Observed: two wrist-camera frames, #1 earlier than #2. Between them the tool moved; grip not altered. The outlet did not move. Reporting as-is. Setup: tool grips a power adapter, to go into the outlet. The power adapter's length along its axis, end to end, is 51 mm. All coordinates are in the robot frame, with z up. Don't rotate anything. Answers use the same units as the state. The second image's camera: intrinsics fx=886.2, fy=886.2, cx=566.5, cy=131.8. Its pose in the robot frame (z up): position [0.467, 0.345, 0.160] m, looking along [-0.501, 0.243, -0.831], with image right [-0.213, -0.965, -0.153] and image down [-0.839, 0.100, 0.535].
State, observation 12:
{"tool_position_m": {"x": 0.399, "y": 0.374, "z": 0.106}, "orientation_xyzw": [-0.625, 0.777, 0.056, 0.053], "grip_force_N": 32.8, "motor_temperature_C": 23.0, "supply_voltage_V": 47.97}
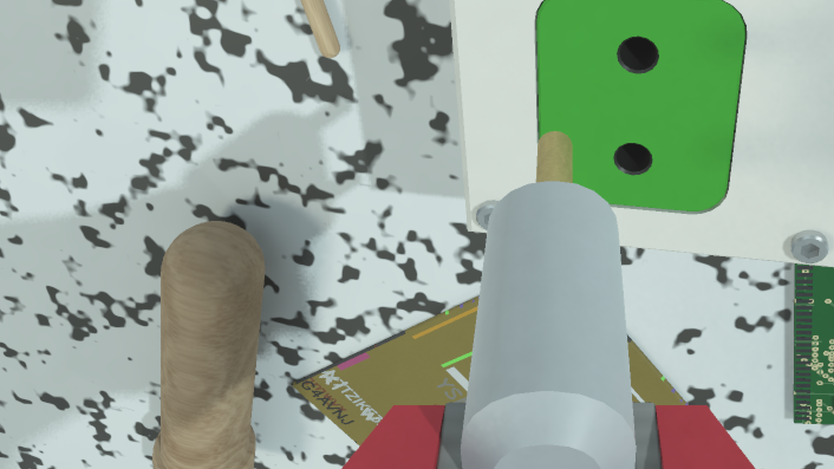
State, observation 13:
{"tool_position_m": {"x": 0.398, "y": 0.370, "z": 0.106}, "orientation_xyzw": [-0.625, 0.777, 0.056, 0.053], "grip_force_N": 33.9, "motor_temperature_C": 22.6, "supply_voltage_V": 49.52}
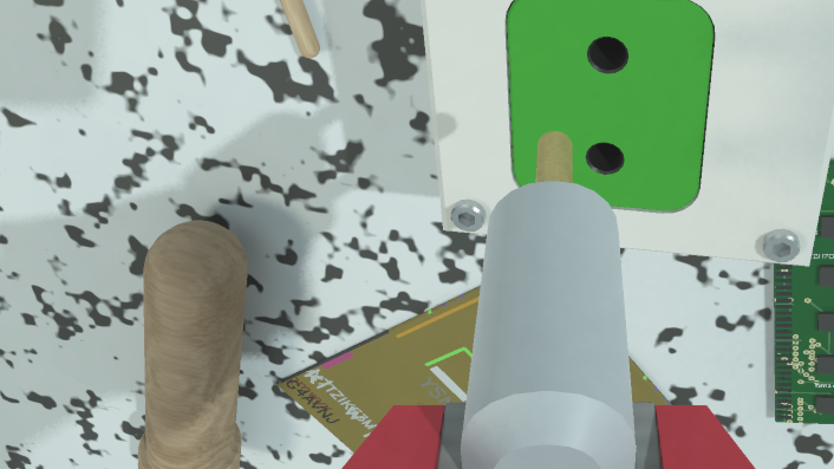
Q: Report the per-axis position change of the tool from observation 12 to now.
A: {"x": -0.001, "y": -0.004, "z": 0.000}

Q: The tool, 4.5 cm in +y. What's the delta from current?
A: {"x": 0.000, "y": 0.045, "z": 0.000}
